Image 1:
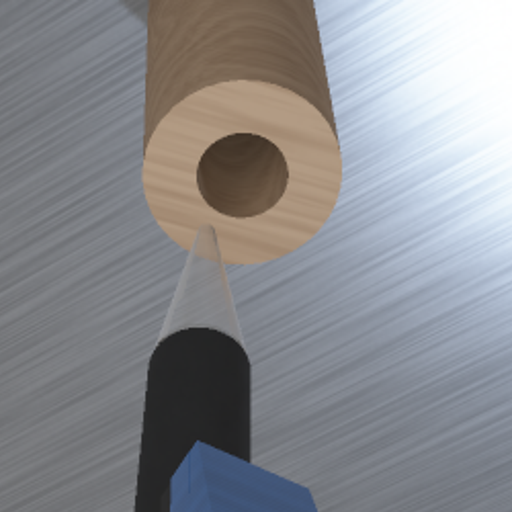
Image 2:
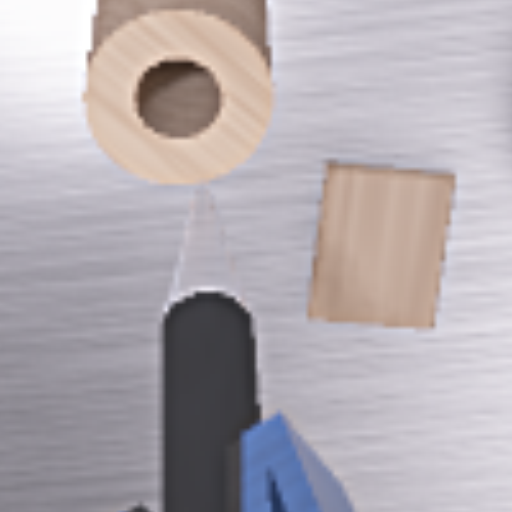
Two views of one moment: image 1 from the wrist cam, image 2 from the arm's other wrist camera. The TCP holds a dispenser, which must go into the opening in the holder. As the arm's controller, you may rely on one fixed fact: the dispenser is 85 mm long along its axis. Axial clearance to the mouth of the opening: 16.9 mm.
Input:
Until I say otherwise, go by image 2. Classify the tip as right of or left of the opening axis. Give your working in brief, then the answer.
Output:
Tip at (202, 194), opening at (178, 98)
Gap along the axis ≈ 16.9 mm
Pushed straight in, it lands at (203, 129)
Its miss has a component of 25.5 px right
Scale that way ≈ 8.68 px/mm
Offset = 25.5 / 8.68 = 2.9 mm
Final answer: right

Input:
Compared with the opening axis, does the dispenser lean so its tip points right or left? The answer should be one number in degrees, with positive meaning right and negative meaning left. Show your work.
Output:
Tip at (202, 194)
50 mm back along its center line: (212, 472)
If it were straight, that would be at (201, 449)
The difference has a component of 11.9 px right
At about 11.5 px/mm, that's 11.9 / 11.5 = 1.0 mm
Its back end leans asin(1.0 / 50) = 1° that way, so its tip points left
Final answer: -1

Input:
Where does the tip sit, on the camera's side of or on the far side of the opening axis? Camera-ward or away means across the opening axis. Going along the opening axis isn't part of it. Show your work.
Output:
Image 2: tip at (202, 194), opening at (178, 98)
Image 1: tip at (206, 231), opening at (242, 176)
Let g be the gap along the axis, d the offset away from image 2's camera, and s the offset to the right in image 2
s ≈ 2.9 mm
In image 2 it looks 10.2 mm out along the axis: 0.4 g + 0.92 d - 0.01 s = 10.2
In image 1 it looks 5.1 mm out along the axis: 0.44 g - 0.85 d + 0.29 s = 5.1
Solving: g = 16.9 mm, d = 3.8 mm
Final answer: far side

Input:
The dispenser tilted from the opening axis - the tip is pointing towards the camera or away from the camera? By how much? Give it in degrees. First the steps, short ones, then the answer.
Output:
Tip at (202, 194)
50 mm back along its center line: (212, 472)
If it were straight, that would be at (201, 449)
The difference has a component of 23.1 px away from the camera
At about 9.92 px/mm, that's 23.1 / 9.92 = 2.3 mm
Its back end leans asin(2.3 / 50) = 3° that way, so its tip points towards the camera
Final answer: towards, 3 degrees

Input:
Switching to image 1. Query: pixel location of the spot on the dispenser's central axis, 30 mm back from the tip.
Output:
(198, 389)

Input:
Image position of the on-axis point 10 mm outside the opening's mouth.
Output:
(245, 219)

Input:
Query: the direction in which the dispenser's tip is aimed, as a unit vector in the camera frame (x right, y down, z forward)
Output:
[0.02, -0.62, 0.79]

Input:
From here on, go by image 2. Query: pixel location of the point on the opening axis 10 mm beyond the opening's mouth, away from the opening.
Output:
(177, 135)

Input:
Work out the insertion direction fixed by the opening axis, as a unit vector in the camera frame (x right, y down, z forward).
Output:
[0.00, -0.34, 0.94]

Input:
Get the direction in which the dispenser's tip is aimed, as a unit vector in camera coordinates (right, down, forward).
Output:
[-0.02, -0.38, 0.93]

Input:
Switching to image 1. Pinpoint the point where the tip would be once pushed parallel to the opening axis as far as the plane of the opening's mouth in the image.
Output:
(204, 156)

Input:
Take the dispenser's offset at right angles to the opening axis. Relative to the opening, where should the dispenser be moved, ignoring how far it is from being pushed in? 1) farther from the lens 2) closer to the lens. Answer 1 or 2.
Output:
1

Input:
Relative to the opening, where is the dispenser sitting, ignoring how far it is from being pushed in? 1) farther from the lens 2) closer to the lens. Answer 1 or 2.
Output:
2
